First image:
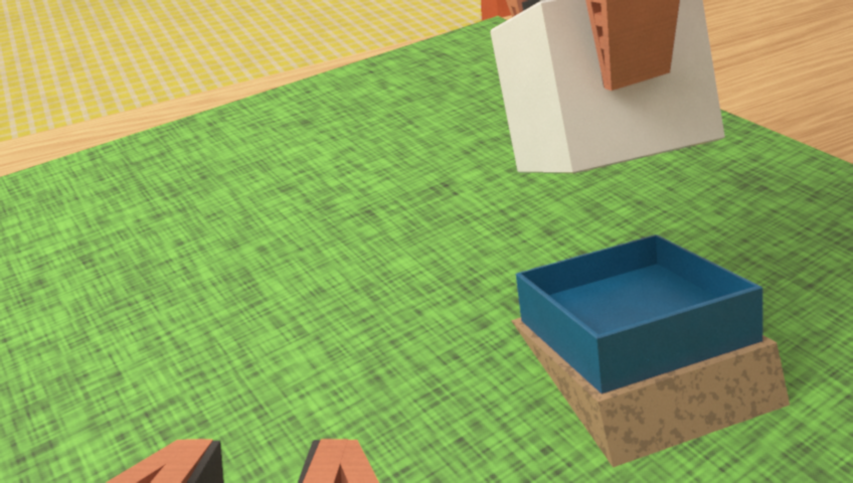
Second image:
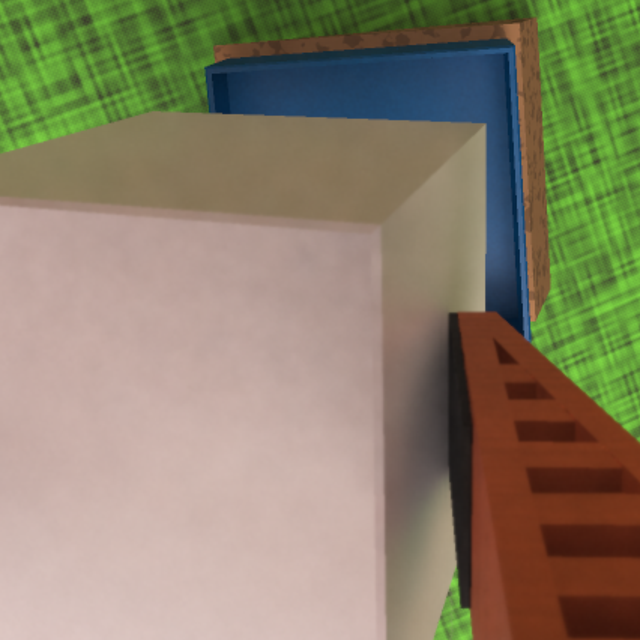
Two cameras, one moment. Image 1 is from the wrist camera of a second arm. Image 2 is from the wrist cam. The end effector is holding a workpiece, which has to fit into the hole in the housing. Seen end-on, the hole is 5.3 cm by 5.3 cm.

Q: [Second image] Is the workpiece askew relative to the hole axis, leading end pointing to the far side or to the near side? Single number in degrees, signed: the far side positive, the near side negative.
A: -5

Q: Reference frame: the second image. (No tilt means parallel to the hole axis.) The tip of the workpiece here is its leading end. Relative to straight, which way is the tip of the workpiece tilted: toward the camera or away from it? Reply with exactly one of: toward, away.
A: toward

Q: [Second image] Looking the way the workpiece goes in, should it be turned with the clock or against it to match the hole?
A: Against it

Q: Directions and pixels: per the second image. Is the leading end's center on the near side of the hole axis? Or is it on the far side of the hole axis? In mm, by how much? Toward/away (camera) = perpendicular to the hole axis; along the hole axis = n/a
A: Far side, 1.8 mm

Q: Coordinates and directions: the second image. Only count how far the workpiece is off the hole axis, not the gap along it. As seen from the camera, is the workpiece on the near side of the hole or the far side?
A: far

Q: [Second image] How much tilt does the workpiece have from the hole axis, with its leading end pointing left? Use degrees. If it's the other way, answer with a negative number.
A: -12

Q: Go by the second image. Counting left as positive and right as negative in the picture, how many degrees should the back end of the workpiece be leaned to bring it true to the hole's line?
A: -12°
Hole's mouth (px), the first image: (630, 279)
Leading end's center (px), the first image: (614, 157)
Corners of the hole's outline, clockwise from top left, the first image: (520, 273), (655, 235), (756, 286), (598, 334)
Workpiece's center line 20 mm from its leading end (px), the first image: (602, 92)
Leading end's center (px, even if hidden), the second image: (314, 286)
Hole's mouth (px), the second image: (369, 208)
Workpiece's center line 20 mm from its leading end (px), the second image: (252, 345)
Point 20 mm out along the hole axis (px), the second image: (360, 241)
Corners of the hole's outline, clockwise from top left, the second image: (211, 73), (508, 52), (524, 341), (240, 353)
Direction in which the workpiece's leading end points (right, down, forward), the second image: [0.30, -0.14, 0.94]
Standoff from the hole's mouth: 39.5 mm
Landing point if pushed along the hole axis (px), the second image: (343, 210)
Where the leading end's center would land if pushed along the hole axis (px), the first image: (622, 274)

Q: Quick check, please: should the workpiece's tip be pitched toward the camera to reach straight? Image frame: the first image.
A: No
